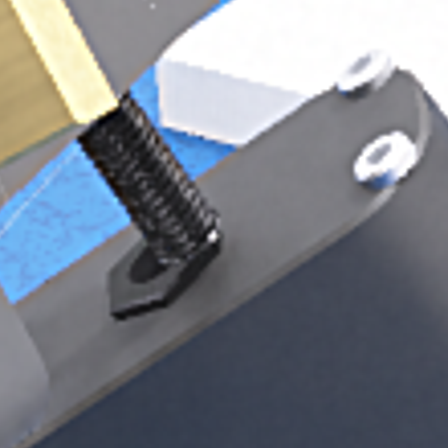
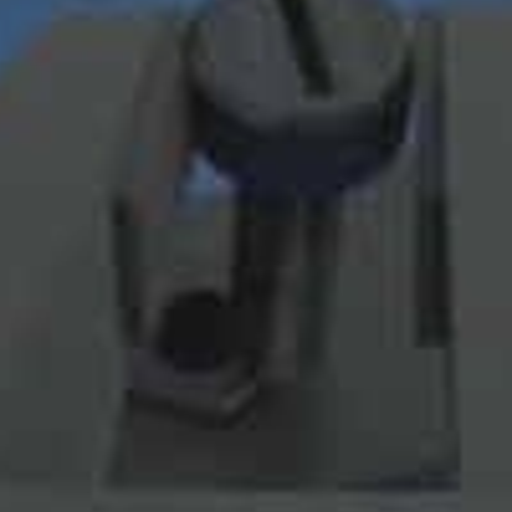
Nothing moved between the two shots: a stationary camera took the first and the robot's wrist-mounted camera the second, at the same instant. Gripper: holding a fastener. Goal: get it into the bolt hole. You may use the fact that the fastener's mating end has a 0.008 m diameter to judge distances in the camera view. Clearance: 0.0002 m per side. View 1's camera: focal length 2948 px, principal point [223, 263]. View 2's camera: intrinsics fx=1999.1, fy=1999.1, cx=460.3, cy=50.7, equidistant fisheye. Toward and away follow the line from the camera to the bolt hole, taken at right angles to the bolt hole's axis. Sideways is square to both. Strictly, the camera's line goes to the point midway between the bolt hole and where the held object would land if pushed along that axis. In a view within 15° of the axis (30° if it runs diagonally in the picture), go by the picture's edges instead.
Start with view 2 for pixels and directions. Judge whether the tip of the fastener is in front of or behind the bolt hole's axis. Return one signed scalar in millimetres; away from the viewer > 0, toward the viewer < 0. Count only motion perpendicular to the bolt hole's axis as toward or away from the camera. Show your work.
View 2: tip at [276, 351], bolt hole at [199, 330]
View 1: tip at [190, 241], bolt hole at [158, 256]
Let g be the gap along the axis, d the offset away from view 2's camera, and s the offset to the right in view 2
s ≈ 5.8 mm
In view 2 it looks -2.4 mm out along the axis: 0.6 g + 0.8 d - 0.02 s = -2.4
In view 1 it looks -1.1 mm out along the axis: 0.91 g + 0.37 d - 0.17 s = -1.1
Solving: g = 1.5 mm, d = -4.0 mm
So: -4.0

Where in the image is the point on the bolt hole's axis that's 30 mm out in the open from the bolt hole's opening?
[164, 69]

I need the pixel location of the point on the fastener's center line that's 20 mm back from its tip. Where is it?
[290, 184]

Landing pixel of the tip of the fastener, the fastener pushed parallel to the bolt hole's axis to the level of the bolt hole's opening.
[277, 362]

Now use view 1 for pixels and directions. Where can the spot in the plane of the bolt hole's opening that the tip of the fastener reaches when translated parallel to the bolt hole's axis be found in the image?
[198, 251]

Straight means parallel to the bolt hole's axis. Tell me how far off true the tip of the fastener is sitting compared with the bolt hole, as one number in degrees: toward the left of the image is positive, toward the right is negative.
5°

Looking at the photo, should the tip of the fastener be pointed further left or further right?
It should be pointed further right.

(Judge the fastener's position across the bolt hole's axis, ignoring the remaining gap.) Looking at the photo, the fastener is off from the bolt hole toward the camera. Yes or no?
Yes
